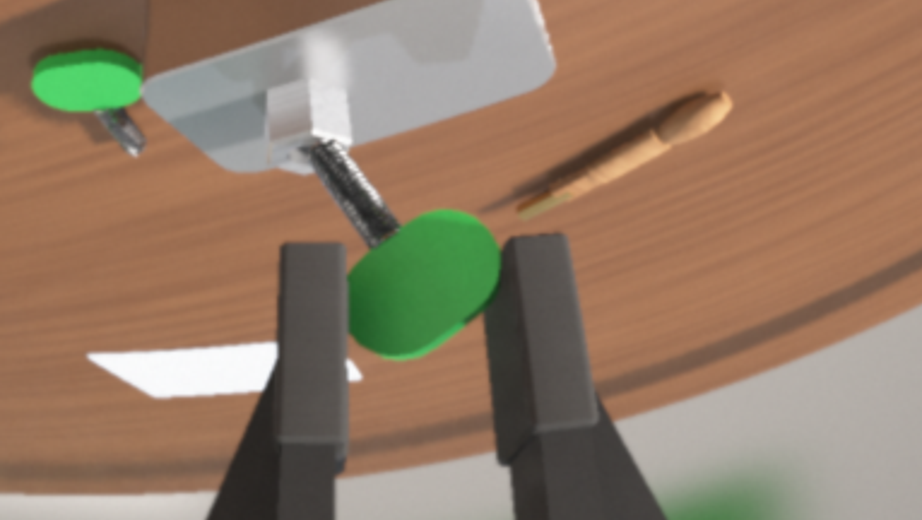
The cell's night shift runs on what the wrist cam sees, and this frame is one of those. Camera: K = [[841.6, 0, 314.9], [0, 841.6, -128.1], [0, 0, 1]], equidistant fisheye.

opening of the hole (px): [308, 155]
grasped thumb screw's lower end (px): [322, 150]
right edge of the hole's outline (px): [329, 153]
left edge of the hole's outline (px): [287, 156]
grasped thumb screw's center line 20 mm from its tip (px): [406, 265]
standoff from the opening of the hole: 1.1 mm
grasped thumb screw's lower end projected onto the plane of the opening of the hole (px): [321, 142]
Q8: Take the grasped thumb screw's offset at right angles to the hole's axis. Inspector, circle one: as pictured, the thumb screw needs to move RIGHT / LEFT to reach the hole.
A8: Left
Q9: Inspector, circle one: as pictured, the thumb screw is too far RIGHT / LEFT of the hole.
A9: Right
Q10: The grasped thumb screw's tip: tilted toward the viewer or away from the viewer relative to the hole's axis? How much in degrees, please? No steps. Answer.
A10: 8° away
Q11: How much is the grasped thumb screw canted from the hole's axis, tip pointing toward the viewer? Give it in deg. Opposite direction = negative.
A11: -8
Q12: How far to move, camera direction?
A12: 3.1 mm away from the camera.
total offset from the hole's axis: 3.6 mm
